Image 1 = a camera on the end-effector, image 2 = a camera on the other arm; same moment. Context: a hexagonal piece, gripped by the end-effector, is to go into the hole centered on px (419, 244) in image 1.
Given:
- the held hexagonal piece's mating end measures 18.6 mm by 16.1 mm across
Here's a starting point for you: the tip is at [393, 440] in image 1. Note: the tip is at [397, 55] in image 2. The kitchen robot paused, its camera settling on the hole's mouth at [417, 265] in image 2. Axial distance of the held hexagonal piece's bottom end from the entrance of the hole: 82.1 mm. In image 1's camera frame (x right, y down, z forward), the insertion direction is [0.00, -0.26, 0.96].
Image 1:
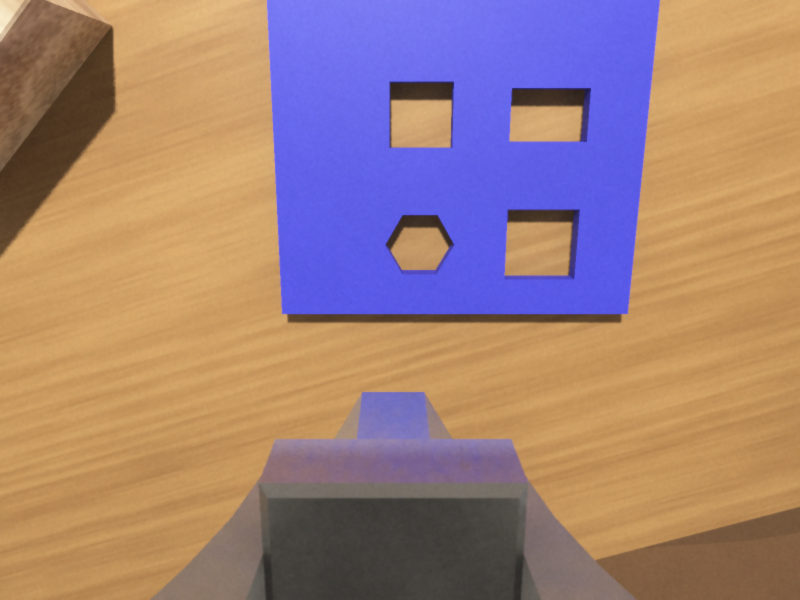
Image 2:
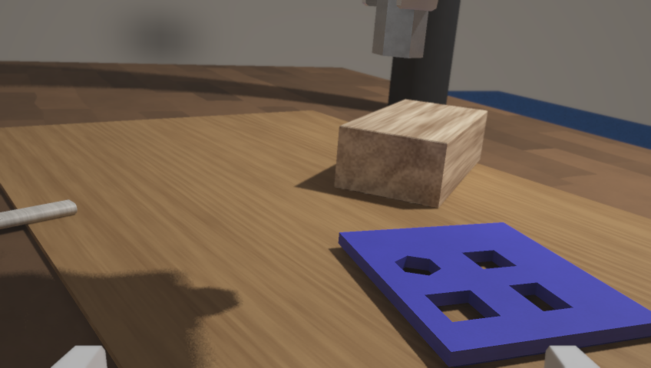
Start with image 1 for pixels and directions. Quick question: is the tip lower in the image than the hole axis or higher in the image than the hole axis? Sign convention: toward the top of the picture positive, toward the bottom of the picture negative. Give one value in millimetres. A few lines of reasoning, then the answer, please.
Tip at [393, 440], hole at [419, 244]
Gap along the axis ≈ 82.1 mm
Pushed straight in, it lands at [393, 301]
Its miss has a component of 56.3 px toward the bottom of the picture
Scale that way ≈ 3.54 px/mm
Offset = 56.3 / 3.54 = 15.9 mm
Final answer: -15.9
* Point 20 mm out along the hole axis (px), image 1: [423, 259]
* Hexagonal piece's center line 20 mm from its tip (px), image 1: [393, 518]
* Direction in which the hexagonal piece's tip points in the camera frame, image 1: [0.00, -0.26, 0.96]
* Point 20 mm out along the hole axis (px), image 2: [423, 219]
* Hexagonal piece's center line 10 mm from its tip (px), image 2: [400, 27]
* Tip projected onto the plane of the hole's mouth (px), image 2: [374, 260]
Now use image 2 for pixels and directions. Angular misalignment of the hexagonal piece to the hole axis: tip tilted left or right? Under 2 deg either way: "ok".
ok
